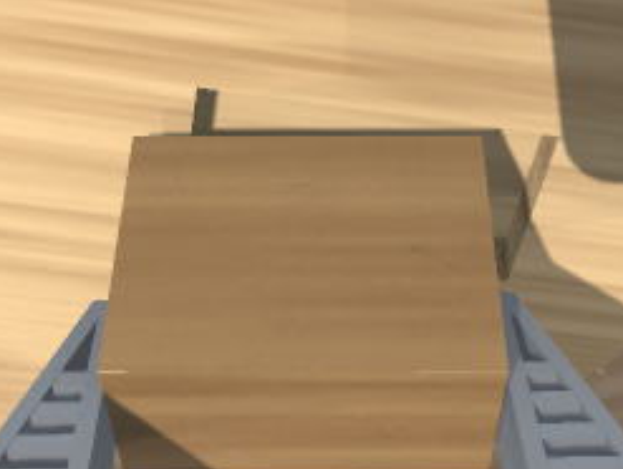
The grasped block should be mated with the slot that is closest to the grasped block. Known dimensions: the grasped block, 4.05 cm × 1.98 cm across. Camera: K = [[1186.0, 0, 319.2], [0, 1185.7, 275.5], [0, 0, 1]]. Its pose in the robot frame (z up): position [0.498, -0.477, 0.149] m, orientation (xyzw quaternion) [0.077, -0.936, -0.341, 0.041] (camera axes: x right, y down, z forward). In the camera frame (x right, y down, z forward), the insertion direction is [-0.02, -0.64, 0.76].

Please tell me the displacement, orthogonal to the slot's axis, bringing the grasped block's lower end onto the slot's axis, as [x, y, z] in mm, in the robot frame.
[-7.0, 0.3, 0.0]

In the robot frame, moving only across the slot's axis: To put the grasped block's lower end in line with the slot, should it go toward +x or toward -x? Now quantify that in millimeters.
-x, 7.0 mm

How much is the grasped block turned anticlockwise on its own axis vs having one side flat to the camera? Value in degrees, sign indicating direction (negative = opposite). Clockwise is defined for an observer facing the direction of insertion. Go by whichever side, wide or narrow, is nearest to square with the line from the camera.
+1

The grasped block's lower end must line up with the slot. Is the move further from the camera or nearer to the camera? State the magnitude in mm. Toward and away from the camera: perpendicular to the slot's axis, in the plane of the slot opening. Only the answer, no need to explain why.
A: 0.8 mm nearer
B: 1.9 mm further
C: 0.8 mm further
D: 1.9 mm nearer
B

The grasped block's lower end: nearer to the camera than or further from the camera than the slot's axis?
Nearer

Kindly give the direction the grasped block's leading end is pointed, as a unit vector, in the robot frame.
[0.00, -0.18, -0.98]

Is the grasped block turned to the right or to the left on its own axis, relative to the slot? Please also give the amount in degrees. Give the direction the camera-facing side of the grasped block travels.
Left, 10°

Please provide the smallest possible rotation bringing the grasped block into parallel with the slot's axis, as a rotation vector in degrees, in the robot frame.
[10, 0, 0]

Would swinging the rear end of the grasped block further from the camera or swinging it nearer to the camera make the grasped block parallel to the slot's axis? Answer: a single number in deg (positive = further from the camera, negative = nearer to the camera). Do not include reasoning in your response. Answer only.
-10

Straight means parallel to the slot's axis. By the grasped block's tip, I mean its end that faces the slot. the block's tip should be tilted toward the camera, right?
no

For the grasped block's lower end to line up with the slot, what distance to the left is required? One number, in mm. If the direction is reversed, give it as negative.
-6.8

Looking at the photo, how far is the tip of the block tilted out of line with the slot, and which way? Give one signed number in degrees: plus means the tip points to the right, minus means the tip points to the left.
2°

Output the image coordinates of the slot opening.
(362, 191)

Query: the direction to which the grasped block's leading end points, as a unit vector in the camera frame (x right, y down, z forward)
[0.01, -0.77, 0.64]

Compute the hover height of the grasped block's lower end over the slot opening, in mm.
2.5 mm

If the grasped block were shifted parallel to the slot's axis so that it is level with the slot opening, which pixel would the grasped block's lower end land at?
(307, 182)

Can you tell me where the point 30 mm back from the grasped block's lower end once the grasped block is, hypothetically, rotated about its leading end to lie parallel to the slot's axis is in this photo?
(312, 365)

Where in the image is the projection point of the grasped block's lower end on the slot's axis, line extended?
(363, 203)
